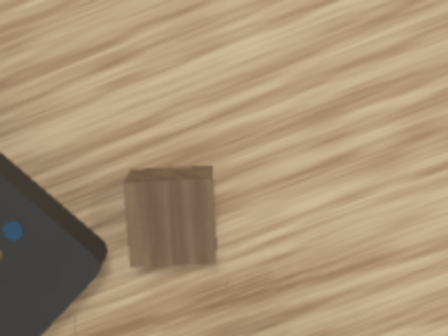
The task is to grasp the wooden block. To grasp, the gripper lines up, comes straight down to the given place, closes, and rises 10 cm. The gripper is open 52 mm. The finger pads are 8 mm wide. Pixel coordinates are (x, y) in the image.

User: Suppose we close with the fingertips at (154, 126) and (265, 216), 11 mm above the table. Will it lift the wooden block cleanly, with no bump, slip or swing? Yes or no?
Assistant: No
